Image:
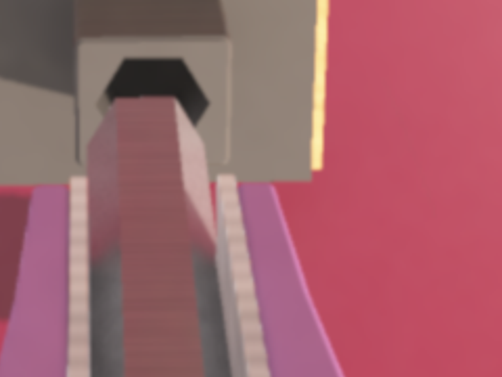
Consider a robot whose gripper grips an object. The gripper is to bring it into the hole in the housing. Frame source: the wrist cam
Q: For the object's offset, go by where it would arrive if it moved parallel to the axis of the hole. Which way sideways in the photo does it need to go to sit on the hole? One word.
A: right
